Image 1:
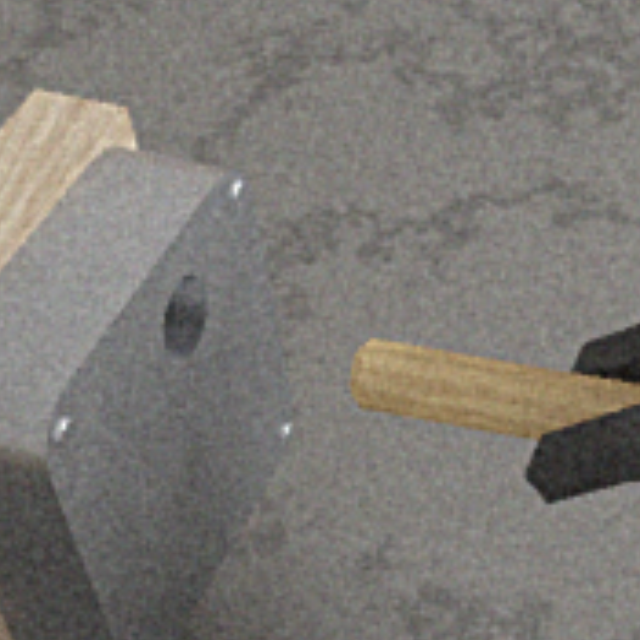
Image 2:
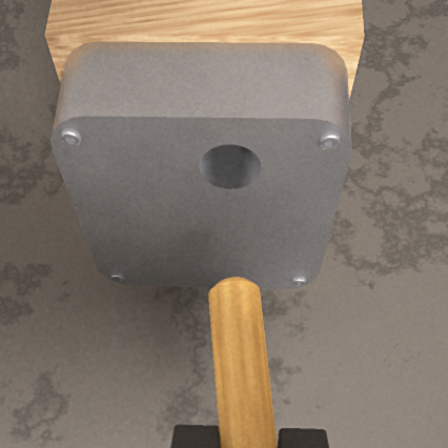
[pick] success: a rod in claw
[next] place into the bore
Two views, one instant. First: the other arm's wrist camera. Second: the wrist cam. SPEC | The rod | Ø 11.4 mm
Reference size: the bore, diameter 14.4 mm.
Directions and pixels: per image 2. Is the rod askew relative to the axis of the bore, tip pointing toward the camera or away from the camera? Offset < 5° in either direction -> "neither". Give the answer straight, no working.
neither
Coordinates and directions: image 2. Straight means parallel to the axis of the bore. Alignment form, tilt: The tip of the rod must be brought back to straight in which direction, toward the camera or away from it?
The tip must be brought back 2.5° away from the camera.
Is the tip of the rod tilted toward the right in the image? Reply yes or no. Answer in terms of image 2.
no
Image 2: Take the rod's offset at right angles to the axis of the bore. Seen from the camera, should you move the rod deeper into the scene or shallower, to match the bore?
Shallower
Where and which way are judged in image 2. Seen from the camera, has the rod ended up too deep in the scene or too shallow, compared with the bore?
Too deep
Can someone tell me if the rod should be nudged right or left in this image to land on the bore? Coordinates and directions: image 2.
It should be nudged left.
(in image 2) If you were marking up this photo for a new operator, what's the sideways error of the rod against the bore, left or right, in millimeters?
Right, 1.7 mm
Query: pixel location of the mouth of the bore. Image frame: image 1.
(185, 319)
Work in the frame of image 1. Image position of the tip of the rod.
(357, 371)
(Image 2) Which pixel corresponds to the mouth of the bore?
(230, 167)
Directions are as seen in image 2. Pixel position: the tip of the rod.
(233, 285)
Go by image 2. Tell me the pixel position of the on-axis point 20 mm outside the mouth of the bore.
(227, 239)
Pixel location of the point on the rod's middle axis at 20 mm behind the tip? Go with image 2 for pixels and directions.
(241, 369)
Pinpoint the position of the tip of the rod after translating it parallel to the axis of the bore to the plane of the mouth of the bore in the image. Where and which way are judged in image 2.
(236, 181)
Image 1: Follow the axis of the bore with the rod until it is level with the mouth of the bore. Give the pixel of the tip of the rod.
(195, 333)
